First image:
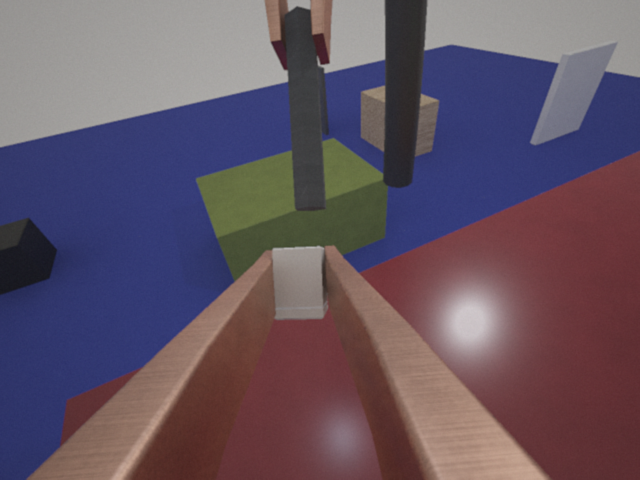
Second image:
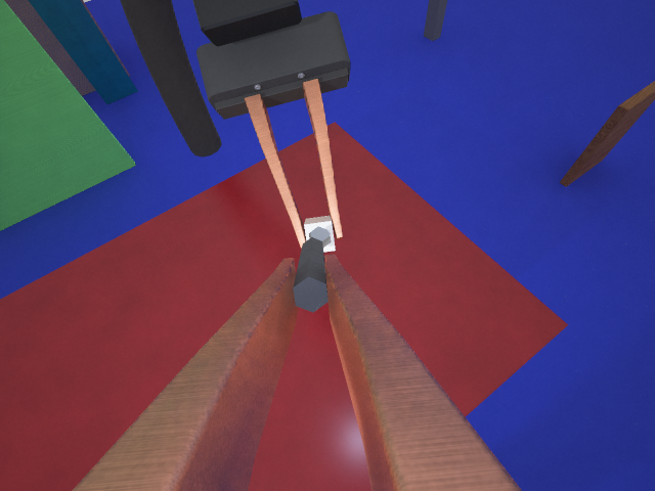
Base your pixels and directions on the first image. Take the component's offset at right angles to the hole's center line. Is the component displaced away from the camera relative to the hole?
Yes
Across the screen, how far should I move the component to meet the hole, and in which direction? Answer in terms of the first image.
5.4 mm to the left
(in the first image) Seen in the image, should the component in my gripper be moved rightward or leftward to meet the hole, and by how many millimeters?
Leftward, 5.4 mm
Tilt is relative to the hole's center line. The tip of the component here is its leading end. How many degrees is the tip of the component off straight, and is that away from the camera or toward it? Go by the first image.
2°, away from the camera
